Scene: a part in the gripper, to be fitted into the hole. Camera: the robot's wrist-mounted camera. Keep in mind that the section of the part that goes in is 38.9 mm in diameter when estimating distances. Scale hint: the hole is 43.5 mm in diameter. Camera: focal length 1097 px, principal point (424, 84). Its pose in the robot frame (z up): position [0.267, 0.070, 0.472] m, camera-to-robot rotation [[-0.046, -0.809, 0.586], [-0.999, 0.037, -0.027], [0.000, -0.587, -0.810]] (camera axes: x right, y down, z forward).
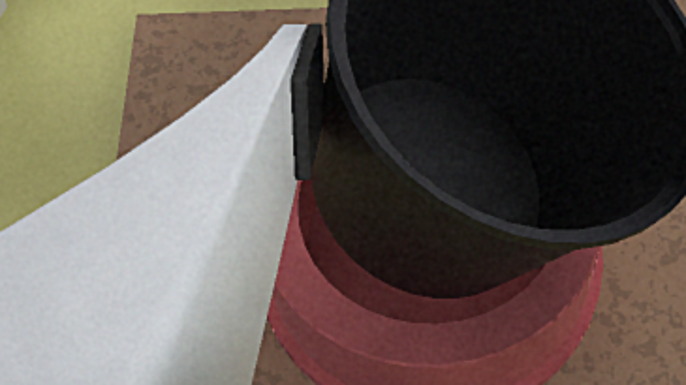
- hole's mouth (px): (429, 200)
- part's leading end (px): (430, 181)
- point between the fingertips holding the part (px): (508, 68)
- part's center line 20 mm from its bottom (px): (476, 120)
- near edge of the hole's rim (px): (428, 323)
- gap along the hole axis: 7.5 mm
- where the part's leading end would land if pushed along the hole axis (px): (429, 205)
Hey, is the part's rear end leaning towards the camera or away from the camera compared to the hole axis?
towards
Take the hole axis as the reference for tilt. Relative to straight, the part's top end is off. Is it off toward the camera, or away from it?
toward
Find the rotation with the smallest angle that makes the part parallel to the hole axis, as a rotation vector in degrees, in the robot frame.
[-19, 4, 0]
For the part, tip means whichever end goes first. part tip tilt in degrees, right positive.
-19
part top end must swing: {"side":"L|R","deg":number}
{"side":"L","deg":19}
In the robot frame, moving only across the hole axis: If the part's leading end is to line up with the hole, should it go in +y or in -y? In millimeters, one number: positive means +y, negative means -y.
0.0
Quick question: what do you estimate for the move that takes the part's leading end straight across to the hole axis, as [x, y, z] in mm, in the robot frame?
[1.0, 0.0, 0.0]
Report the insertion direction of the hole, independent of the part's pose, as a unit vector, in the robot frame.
[0.00, 0.00, -1.00]
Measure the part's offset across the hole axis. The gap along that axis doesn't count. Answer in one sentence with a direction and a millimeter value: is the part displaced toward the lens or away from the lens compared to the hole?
It is displaced 1.0 mm toward the lens.
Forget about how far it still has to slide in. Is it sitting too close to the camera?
Yes
